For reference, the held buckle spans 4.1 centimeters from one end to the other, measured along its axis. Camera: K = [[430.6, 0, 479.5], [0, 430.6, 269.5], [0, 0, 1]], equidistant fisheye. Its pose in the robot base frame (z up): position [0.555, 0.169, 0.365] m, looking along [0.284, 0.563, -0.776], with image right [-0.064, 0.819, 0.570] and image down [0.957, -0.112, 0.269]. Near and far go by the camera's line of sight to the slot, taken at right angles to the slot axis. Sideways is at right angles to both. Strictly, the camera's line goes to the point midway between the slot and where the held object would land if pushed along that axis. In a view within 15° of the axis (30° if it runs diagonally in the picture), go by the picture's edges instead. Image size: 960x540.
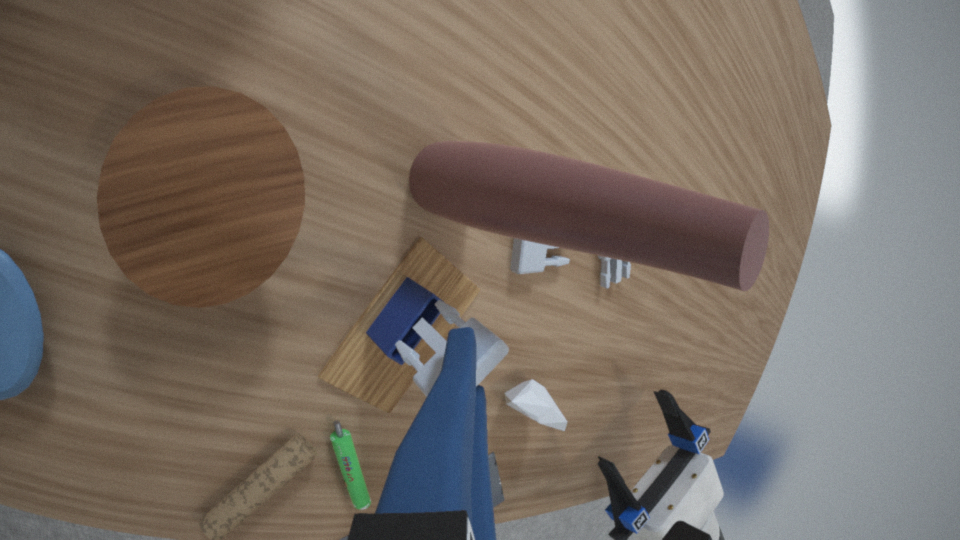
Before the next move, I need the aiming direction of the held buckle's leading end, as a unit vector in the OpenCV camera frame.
[-0.56, -0.37, 0.74]
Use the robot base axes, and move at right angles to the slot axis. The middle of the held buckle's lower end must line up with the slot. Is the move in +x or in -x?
+x
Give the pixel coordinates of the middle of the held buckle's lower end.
[420, 325]
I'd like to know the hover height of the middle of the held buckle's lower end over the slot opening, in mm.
3 mm
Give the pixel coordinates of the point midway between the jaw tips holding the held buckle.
[468, 369]
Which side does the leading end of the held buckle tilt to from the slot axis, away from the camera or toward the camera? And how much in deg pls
Toward, 4°
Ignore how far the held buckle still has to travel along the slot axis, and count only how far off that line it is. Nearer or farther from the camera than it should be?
nearer
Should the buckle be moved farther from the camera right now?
Yes
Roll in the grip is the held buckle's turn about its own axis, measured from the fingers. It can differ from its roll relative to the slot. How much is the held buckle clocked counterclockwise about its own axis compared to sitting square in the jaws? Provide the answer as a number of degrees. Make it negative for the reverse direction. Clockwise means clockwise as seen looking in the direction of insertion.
+30
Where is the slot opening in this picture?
[417, 330]
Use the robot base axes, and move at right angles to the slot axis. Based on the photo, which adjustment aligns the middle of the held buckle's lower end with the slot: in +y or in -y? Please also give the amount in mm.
0 mm
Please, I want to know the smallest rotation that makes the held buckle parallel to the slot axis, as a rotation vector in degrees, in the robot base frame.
[0, -6, 0]
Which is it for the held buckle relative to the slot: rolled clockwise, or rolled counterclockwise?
Clockwise
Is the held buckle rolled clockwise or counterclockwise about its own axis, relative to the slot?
Clockwise
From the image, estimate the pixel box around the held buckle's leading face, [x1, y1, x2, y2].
[394, 299, 446, 351]
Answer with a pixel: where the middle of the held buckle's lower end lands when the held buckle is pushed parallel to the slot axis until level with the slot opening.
[417, 322]
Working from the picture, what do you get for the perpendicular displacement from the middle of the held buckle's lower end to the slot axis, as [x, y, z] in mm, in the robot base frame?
[3.6, 0.2, 0.0]
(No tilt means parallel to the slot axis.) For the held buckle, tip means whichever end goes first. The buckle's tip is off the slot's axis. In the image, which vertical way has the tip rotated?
Up
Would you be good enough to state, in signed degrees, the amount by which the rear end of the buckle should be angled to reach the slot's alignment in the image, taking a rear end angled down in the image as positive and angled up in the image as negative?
-4°
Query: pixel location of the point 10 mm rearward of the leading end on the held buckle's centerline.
[432, 337]
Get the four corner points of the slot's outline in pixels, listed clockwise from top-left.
[433, 297], [443, 305], [402, 362], [390, 355]
